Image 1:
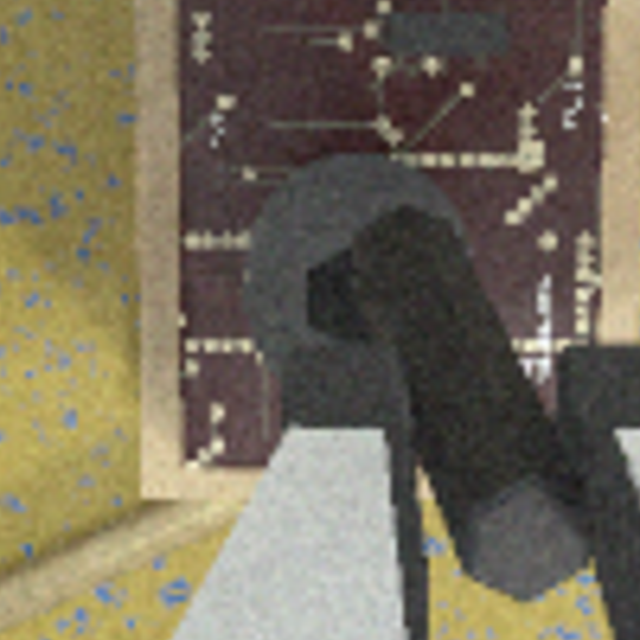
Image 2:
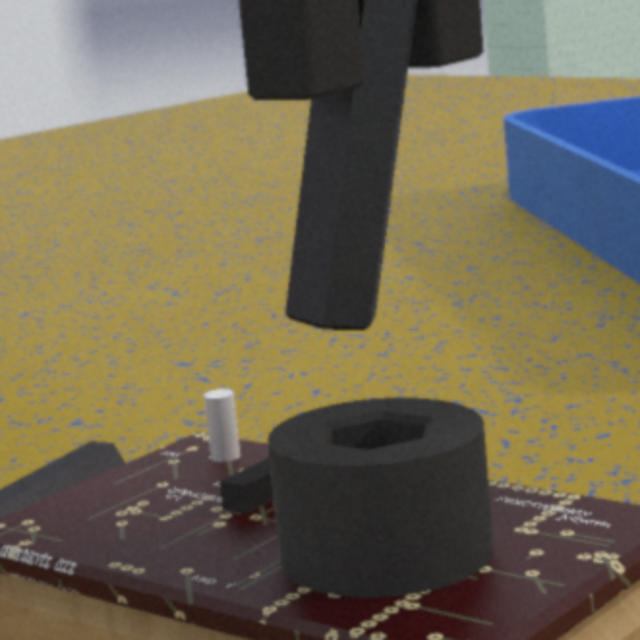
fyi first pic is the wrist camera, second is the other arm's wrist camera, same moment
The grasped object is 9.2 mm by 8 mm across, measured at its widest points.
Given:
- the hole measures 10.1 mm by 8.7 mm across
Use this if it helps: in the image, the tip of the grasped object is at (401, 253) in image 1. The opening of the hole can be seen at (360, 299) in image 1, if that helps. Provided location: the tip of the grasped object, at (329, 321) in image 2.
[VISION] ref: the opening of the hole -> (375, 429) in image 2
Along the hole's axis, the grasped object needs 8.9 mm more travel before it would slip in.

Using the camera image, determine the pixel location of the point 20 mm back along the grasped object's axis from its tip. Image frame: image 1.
(453, 371)
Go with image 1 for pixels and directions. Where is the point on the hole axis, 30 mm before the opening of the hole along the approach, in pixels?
(368, 424)
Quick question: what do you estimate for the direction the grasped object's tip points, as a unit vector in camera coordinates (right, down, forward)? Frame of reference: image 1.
[-0.15, -0.31, 0.94]
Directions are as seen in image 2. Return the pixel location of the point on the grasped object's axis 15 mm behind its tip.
(349, 162)
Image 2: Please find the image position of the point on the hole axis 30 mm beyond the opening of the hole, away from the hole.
(343, 101)
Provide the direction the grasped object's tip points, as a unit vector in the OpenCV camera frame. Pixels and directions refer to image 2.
[-0.11, 0.97, 0.20]
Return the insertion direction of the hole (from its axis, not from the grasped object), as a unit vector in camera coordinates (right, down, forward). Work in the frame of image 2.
[0.11, 0.97, 0.20]
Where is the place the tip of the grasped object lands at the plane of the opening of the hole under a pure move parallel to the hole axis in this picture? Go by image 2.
(338, 411)
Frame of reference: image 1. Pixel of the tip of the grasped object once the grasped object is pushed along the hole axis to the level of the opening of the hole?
(397, 224)
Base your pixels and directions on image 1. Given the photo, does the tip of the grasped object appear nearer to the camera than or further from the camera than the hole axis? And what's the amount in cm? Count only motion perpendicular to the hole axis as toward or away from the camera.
0.6 cm nearer
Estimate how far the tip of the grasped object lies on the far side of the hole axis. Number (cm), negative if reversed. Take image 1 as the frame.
-0.6
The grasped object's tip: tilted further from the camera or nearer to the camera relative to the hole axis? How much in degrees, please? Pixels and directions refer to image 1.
10° nearer
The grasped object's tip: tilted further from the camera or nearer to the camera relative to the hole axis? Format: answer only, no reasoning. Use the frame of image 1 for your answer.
Nearer
